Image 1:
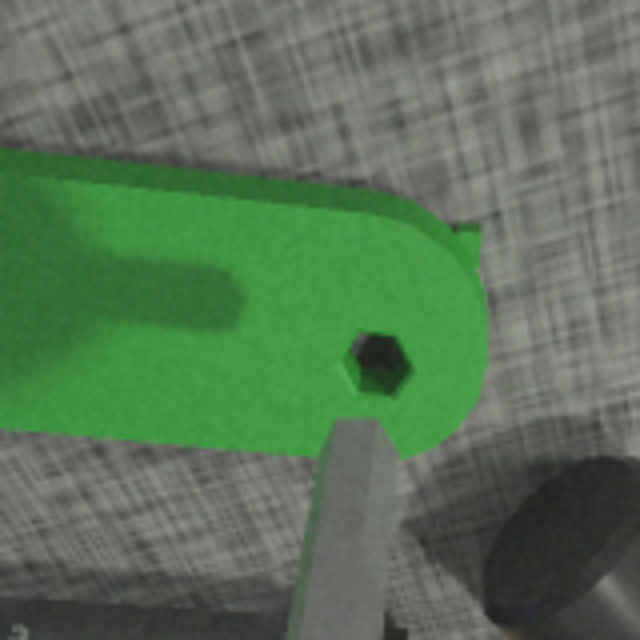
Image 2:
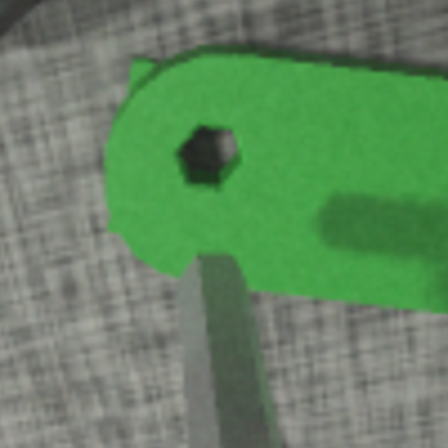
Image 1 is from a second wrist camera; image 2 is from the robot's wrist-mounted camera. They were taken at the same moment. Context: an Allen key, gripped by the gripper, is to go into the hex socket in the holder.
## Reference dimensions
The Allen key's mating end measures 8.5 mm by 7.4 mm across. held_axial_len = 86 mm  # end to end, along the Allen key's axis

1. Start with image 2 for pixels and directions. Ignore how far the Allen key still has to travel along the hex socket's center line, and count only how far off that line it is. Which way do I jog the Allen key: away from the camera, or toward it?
toward
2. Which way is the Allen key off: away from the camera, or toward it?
away
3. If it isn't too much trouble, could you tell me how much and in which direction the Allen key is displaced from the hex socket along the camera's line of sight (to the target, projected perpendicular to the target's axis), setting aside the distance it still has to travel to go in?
6.0 mm away from the camera
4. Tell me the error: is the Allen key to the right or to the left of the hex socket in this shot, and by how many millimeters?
To the left, 2.1 millimeters
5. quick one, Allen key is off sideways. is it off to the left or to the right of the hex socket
to the left
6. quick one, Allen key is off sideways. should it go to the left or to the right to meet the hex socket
to the right
